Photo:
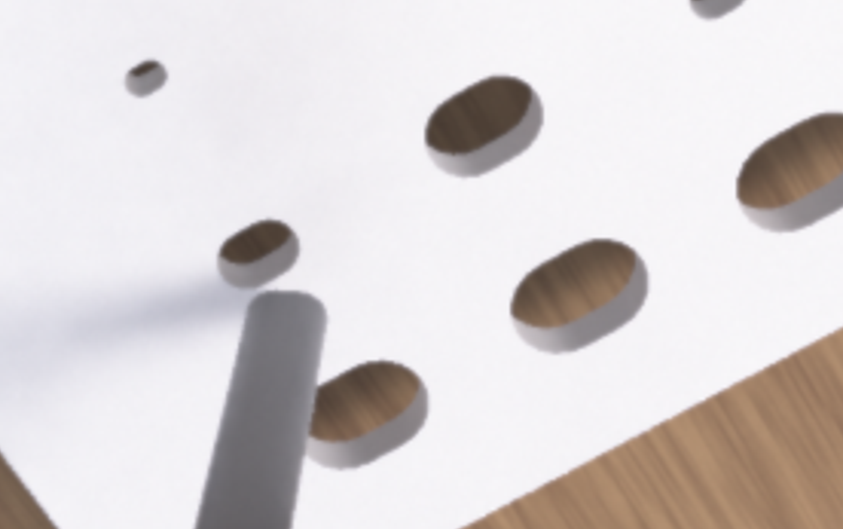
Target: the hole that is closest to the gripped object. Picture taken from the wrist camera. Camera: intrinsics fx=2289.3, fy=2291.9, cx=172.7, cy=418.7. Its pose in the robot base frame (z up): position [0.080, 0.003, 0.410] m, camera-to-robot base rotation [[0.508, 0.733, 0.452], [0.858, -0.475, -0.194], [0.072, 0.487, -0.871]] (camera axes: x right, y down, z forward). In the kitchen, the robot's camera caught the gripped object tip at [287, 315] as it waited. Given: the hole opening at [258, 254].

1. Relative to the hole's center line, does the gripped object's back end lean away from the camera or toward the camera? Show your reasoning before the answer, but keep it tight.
Tip at [287, 315]
30 mm back along its center line: [257, 458]
If it were straight, that would be at [326, 464]
The difference has a component of 18.9 px toward the camera
At about 9.51 px/mm, that's 18.9 / 9.51 = 2.0 mm
Its back end leans asin(2.0 / 30) = 4° that way, so its tip points away from the camera
So: Toward
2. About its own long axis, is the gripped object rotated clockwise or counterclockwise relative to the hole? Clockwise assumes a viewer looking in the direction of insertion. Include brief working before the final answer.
Across its tip, its midline runs from [252, 313] to [322, 317]
Matched to the hole, that would run from [257, 329] to [318, 301]
So it's rolled about 31° clockwise
So: Clockwise
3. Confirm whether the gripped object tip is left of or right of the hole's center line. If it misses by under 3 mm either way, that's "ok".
ok
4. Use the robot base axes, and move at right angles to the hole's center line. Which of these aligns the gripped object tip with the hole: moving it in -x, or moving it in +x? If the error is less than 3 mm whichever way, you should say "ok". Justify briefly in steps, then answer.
Move right ≈ -1.4 mm, along [0.29, 0.96, 0.00]
Move away from the camera ≈ -3.4 mm, along [0.96, -0.29, 0.00]
x: -1.4 × 0.29 + -3.4 × 0.96 = -3.7 mm
So: -x
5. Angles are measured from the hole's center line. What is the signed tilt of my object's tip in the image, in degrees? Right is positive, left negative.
11°
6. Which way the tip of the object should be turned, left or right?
It should be turned to the left.
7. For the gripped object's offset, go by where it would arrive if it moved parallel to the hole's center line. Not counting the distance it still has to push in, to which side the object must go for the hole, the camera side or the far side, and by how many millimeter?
To the camera side, 3.4 mm.
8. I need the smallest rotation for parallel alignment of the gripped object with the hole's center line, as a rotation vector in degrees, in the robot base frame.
[-10, 7, 0]
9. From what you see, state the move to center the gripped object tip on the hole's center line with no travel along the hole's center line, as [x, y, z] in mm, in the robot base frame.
[-3.6, -0.3, 0.0]
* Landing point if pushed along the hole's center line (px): [278, 279]
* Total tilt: 12 deg
